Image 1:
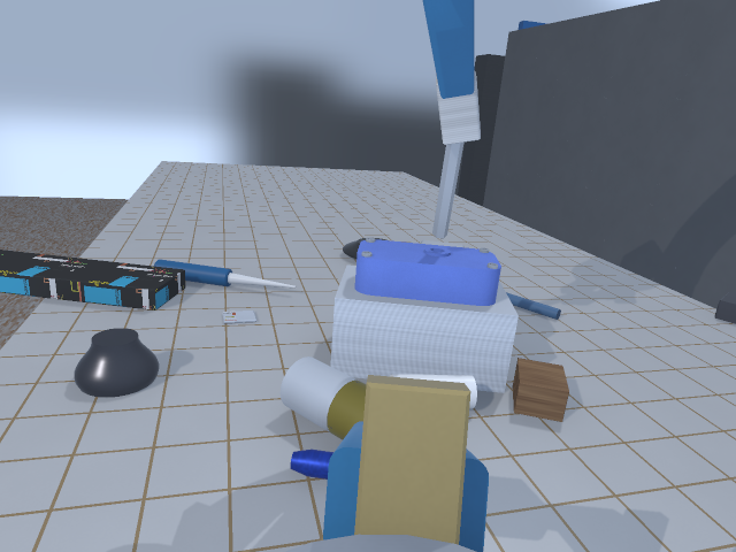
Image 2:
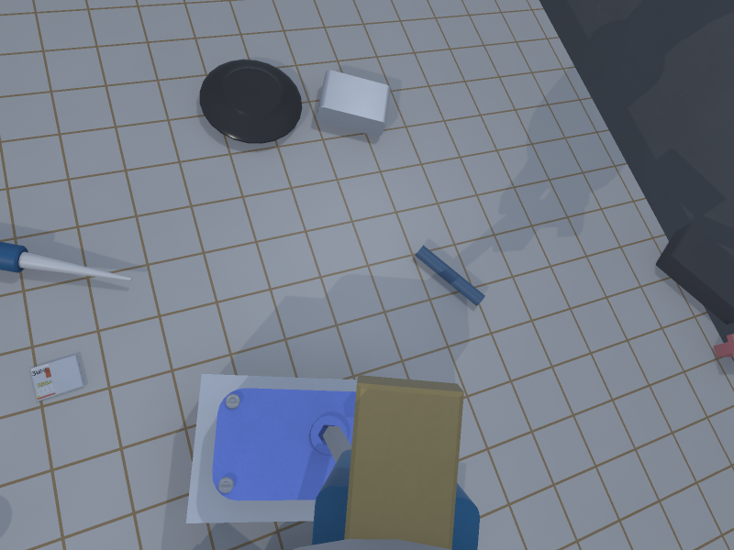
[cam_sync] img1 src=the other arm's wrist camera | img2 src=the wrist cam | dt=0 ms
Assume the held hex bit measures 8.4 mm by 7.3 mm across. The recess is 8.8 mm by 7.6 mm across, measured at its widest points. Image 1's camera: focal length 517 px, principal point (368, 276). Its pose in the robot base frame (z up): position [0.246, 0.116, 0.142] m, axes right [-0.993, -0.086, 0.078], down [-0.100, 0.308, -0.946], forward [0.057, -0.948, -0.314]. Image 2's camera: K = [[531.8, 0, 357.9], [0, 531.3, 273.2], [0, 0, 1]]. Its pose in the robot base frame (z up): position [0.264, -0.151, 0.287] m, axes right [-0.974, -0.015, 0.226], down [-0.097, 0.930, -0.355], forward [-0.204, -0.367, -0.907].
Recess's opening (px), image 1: (437, 250)
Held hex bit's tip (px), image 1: (439, 235)
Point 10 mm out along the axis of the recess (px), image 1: (439, 232)
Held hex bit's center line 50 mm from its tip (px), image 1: (453, 152)
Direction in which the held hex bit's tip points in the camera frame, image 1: [-0.05, 0.77, 0.64]
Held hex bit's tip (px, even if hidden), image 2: (333, 435)
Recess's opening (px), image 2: (328, 434)
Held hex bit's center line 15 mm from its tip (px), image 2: (340, 448)
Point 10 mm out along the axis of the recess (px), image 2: (333, 432)
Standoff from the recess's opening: 9.0 mm
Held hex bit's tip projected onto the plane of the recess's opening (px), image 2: (328, 437)
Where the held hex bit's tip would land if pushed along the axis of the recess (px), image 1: (437, 250)

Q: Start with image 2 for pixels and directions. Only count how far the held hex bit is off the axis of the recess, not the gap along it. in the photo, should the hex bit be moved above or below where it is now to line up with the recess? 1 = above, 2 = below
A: 1

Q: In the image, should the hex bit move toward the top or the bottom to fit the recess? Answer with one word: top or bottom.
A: top

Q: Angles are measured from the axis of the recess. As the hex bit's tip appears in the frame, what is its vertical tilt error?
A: Tip tilted up

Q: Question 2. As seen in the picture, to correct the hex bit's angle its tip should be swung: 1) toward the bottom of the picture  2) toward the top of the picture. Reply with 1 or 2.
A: 1

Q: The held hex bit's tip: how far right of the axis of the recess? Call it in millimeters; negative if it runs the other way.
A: 0.0
